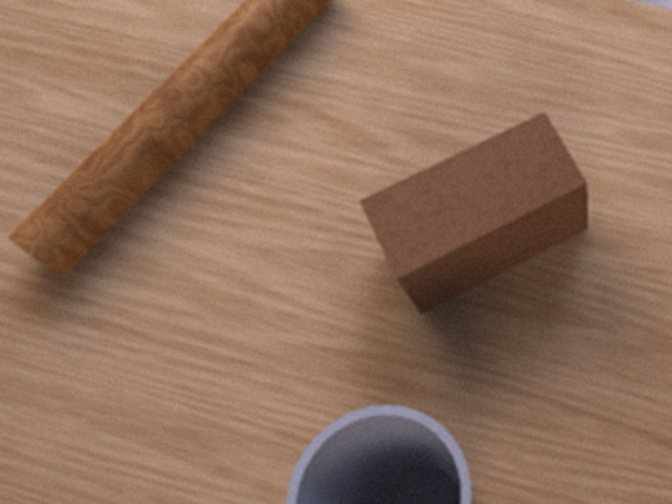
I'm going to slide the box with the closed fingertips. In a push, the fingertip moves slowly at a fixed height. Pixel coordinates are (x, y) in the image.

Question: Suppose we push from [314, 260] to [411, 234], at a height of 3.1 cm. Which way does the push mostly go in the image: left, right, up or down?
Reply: right

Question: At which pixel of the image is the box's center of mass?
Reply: [481, 215]

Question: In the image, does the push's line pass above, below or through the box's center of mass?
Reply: Through it

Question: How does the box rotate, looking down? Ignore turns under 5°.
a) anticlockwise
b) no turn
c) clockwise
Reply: b
